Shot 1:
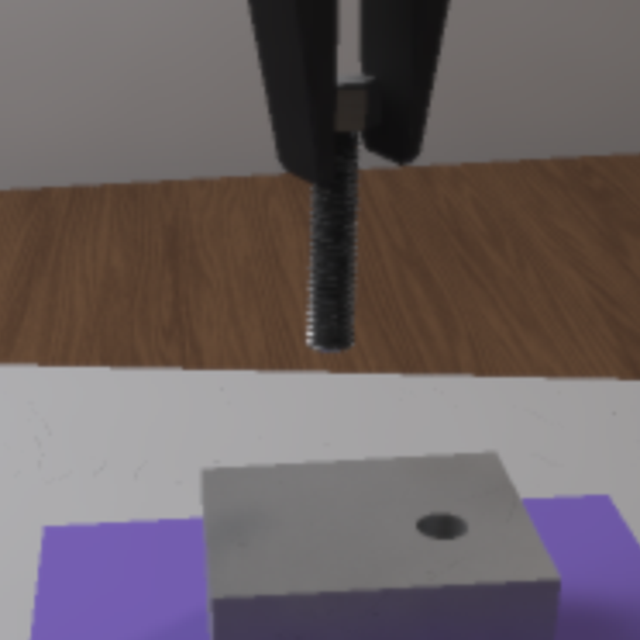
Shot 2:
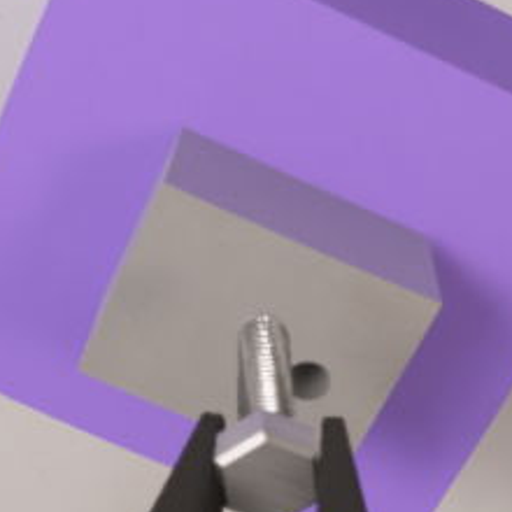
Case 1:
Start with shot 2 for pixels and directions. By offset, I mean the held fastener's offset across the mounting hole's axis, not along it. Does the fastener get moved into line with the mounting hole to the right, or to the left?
right
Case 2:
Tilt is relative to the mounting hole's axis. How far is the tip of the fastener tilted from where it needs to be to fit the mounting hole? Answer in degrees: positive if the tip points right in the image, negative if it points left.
-3°
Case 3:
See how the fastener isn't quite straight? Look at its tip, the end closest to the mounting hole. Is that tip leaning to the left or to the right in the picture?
Left
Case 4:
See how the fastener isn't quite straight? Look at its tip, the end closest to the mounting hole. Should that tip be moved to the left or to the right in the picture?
Right
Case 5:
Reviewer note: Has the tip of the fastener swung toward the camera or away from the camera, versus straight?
The tip has swung 4° away from the camera.
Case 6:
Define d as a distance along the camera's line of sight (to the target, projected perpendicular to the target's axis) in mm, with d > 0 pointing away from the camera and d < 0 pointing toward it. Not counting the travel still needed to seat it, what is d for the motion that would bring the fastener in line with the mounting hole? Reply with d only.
17.7
